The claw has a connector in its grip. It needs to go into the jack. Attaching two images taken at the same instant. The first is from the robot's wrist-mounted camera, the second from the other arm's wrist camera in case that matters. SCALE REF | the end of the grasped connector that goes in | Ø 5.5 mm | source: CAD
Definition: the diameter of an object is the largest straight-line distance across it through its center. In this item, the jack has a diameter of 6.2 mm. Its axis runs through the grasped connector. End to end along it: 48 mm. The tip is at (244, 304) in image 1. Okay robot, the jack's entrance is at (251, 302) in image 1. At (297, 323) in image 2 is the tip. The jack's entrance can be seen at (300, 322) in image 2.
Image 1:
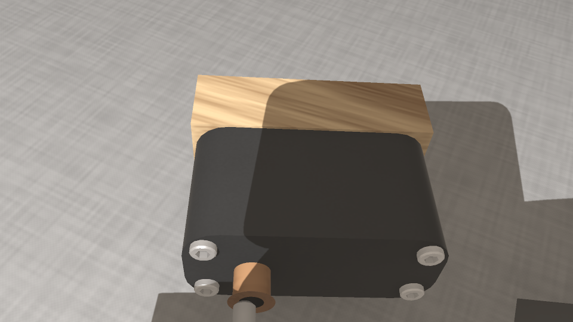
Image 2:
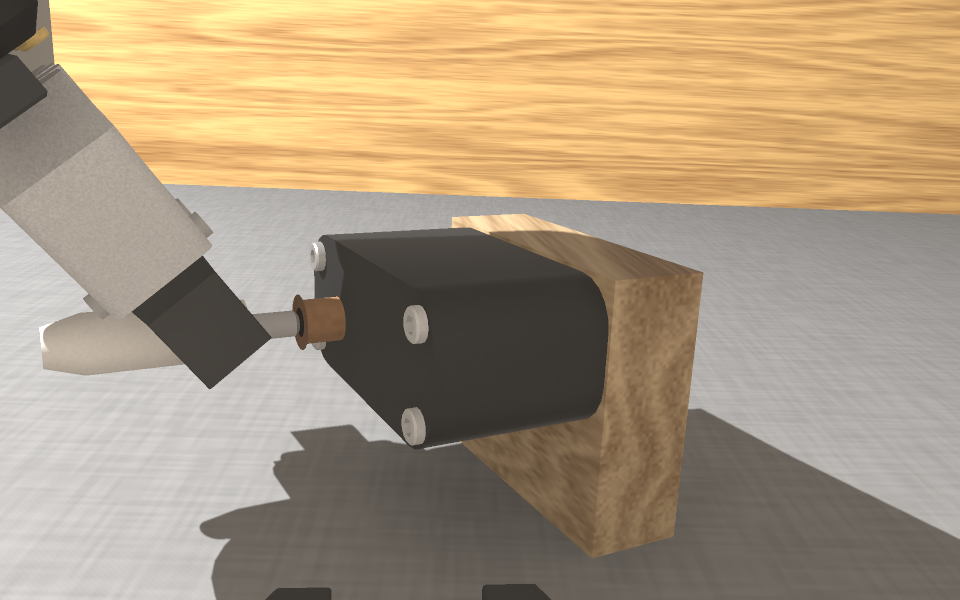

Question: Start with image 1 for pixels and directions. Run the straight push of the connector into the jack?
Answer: Not yet. Move the connector 1.6 mm to the right and 0.6 mm nearer to the camera. Then push it straight in.
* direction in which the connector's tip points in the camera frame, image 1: [-0.01, -0.75, 0.66]
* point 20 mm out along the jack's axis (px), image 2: (201, 332)
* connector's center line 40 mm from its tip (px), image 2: (90, 343)
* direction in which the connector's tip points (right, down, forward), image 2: [0.89, -0.08, 0.46]
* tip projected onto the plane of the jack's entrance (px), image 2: (298, 322)
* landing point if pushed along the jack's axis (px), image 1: (244, 303)
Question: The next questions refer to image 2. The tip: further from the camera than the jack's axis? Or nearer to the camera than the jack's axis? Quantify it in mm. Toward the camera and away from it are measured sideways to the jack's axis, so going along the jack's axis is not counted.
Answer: further, 1.7 mm
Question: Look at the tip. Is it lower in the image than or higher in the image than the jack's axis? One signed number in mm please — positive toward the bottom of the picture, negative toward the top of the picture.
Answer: 0.1
